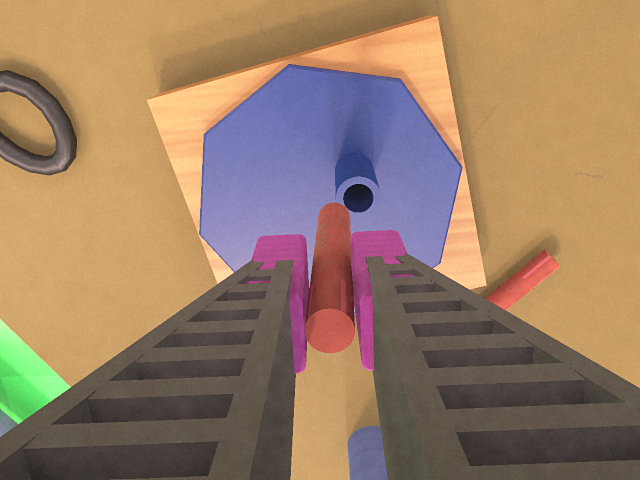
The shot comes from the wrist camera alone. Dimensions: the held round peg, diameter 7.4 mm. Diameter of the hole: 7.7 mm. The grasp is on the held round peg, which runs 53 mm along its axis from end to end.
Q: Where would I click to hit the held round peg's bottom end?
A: [334, 217]
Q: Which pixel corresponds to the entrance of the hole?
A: [358, 198]
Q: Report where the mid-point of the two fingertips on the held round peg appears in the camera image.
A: [329, 264]
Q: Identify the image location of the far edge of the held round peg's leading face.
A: [335, 232]
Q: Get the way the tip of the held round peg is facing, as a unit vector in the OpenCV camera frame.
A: [0.04, -0.35, 0.94]
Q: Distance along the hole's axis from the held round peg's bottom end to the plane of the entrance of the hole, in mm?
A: 11.7 mm
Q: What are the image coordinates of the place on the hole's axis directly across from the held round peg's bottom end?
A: [360, 214]
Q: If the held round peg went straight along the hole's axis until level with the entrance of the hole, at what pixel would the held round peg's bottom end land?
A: [333, 201]
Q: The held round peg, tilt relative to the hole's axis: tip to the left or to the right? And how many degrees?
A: right, 1 degree
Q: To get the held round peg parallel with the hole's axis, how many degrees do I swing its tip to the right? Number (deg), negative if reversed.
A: -1
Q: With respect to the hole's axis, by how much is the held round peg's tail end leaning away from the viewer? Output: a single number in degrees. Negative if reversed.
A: -2
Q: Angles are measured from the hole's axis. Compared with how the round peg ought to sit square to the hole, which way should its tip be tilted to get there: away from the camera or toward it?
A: Toward it
